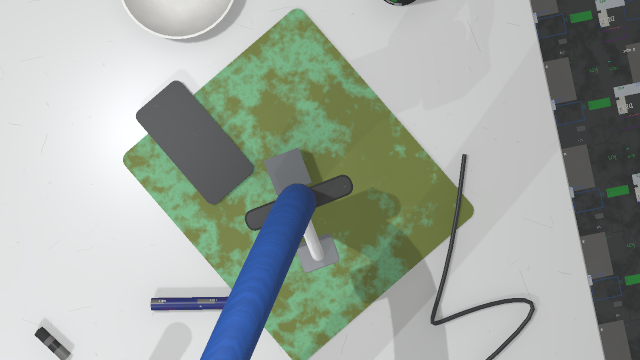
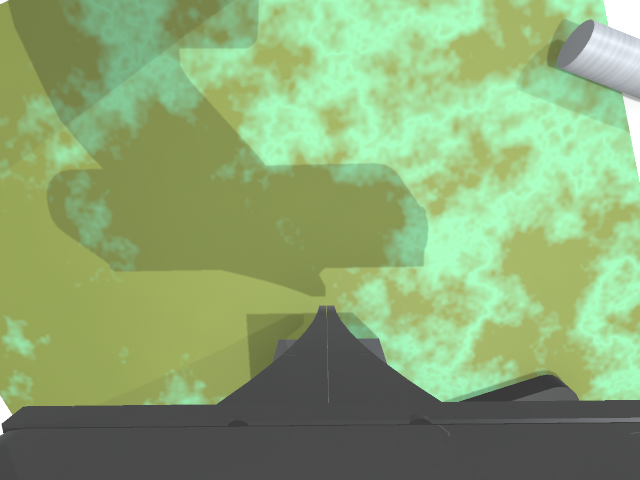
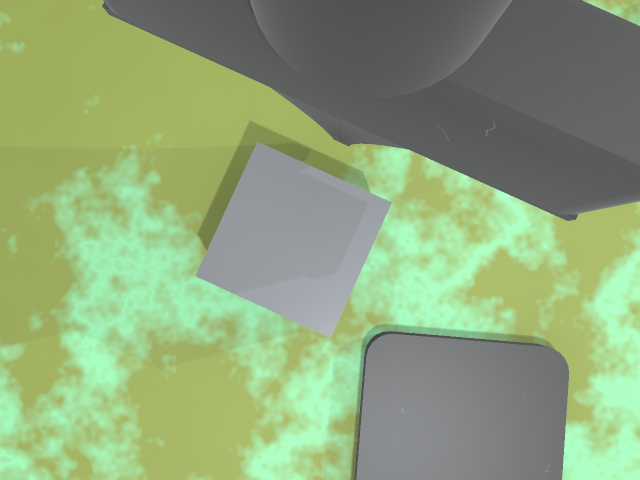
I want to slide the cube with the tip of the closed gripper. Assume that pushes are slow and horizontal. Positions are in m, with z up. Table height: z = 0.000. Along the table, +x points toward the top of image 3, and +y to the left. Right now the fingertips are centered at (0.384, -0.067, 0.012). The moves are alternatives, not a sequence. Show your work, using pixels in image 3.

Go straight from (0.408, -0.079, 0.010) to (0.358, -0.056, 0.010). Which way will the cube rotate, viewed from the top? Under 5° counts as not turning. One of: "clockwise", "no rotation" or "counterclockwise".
Center of mass: (296, 242)
Path: (375, 73) to (313, 209)
The line of the push goes through the center of mass.
That leaves almost no lever to turn it.
Answer: no rotation

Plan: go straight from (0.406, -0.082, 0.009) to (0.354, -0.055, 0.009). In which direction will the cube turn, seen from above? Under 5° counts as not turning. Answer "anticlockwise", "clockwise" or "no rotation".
Center of mass: (296, 242)
Path: (383, 81) to (309, 220)
The line of the push goes through the center of mass.
That leaves almost no lever to turn it.
Answer: no rotation
